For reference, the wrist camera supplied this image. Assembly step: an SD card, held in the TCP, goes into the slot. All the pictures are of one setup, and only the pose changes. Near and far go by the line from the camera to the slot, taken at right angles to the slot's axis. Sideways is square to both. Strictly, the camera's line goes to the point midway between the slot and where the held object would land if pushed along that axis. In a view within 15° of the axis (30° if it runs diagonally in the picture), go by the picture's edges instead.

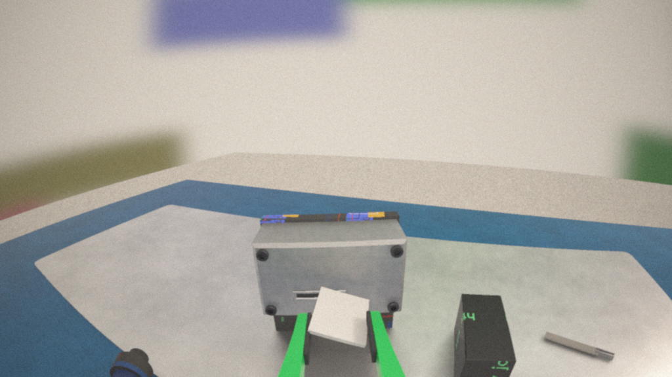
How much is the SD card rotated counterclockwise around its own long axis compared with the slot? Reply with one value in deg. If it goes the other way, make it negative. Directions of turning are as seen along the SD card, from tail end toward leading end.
-17
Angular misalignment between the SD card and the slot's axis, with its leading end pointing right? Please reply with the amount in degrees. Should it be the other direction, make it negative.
8
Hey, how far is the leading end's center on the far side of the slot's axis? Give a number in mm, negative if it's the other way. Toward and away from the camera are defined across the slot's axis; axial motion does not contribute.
-7
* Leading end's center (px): (344, 294)
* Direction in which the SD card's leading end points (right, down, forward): [0.13, -0.27, 0.95]
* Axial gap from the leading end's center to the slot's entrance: 9 mm

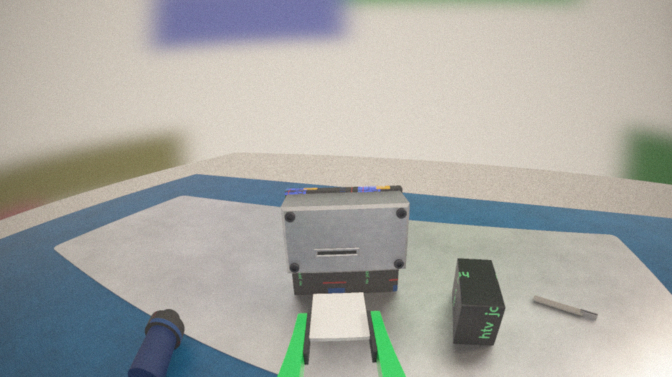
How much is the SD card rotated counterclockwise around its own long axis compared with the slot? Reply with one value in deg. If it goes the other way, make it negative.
0
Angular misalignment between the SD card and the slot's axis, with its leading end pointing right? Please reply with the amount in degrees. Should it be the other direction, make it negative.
0
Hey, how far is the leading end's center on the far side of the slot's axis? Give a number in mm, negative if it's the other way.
0
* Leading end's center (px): (338, 295)
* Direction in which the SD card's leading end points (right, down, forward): [-0.01, -0.26, 0.97]
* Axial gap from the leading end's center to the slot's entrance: 45 mm

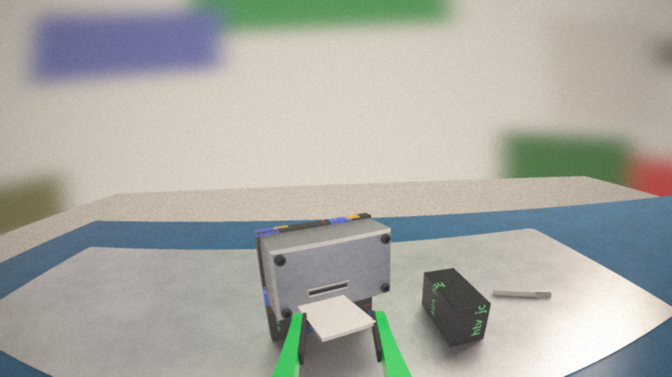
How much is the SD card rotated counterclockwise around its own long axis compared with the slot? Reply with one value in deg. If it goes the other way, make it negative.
0
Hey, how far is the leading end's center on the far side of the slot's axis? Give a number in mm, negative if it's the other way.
-17
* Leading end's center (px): (321, 302)
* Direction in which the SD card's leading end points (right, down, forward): [-0.39, -0.05, 0.92]
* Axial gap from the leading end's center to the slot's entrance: 28 mm

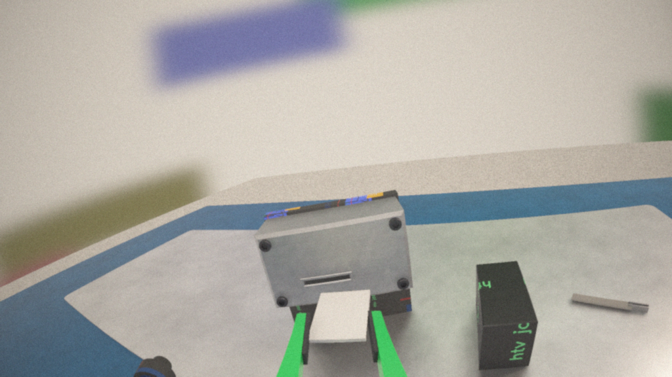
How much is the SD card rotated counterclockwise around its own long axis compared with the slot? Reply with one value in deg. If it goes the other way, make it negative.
-1
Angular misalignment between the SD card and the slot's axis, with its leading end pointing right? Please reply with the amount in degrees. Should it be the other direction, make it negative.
6
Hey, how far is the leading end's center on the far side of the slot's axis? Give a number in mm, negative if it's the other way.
-1
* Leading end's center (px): (345, 293)
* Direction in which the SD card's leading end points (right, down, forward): [0.14, -0.33, 0.93]
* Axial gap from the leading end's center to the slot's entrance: 13 mm

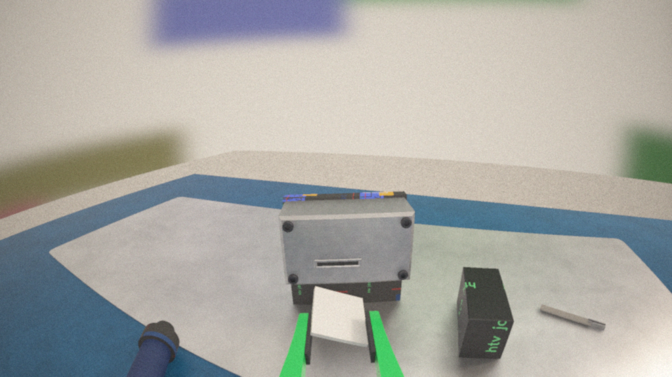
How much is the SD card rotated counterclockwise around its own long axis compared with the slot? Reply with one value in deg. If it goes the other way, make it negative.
-20
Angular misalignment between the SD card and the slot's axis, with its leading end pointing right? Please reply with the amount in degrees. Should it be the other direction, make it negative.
0
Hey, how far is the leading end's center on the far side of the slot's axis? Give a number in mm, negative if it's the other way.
-2
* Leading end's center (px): (338, 293)
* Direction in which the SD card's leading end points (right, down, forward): [-0.01, -0.30, 0.95]
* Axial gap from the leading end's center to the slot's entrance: 34 mm

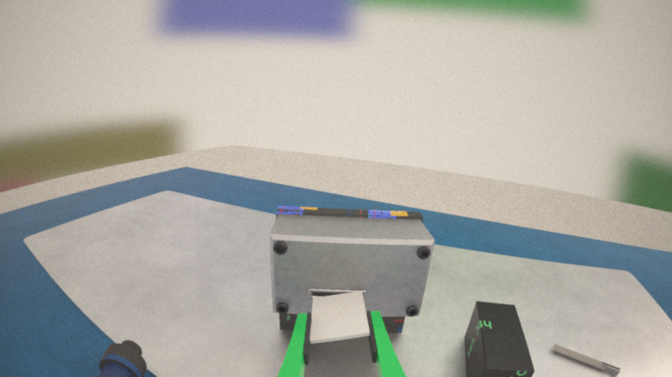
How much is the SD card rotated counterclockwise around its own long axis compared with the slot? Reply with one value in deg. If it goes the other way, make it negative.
12
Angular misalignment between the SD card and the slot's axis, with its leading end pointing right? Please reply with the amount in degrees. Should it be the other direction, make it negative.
-1
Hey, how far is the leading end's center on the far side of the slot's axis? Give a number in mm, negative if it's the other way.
0
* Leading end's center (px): (337, 296)
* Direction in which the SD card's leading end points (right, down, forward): [-0.02, -0.23, 0.97]
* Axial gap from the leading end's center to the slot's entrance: 0 mm
